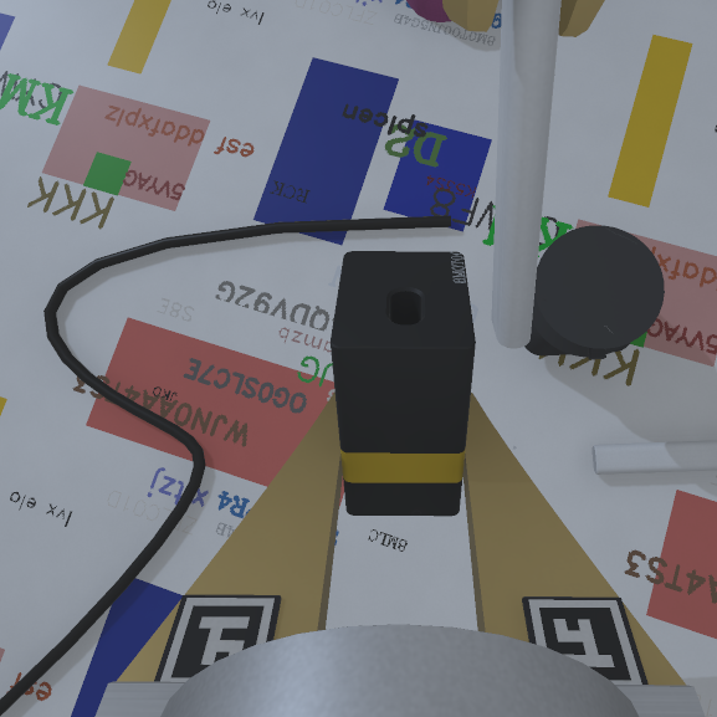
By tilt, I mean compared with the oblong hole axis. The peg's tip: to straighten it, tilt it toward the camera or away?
Toward, by 4°.

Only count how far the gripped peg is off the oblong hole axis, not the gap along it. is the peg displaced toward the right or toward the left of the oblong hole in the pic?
toward the right

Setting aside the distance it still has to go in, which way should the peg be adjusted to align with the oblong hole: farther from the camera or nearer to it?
Farther

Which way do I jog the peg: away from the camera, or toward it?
away

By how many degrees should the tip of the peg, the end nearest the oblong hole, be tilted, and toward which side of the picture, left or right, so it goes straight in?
4° to the left

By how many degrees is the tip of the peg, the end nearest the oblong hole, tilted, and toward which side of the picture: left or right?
4° to the right

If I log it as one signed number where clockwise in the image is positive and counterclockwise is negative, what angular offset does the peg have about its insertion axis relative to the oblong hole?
-4°

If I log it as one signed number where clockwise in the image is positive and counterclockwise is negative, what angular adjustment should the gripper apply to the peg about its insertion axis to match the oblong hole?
4°

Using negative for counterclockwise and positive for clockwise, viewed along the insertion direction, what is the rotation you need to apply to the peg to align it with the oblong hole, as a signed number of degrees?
+4°
